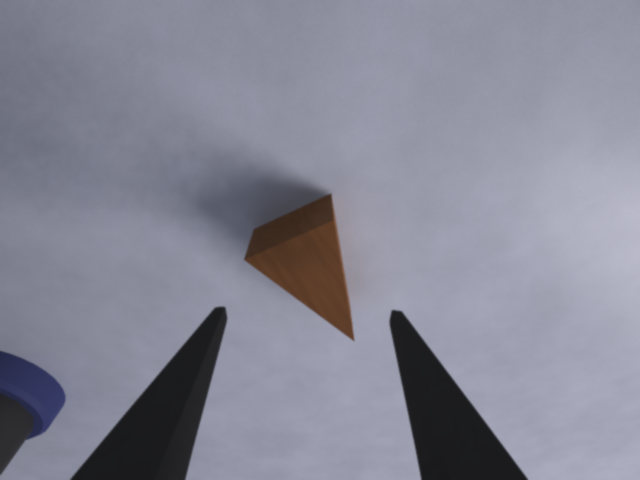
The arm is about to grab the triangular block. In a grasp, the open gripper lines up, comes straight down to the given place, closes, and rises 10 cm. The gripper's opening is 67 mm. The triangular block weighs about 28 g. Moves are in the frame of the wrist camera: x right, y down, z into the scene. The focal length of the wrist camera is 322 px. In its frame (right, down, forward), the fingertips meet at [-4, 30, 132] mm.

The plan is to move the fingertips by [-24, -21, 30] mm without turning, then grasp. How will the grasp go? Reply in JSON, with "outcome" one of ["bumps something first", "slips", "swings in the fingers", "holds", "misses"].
{"outcome": "bumps something first"}

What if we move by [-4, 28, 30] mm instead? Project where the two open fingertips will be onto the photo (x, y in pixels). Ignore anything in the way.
[236, 355] and [369, 357]

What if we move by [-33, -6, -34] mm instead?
[85, 316] and [307, 320]

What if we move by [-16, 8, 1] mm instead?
[187, 331] and [350, 334]

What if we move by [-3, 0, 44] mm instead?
[244, 294] and [366, 296]

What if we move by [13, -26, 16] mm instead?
[266, 248] and [411, 252]

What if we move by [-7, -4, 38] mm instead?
[235, 289] and [362, 291]

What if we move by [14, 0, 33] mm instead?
[272, 297] and [402, 300]
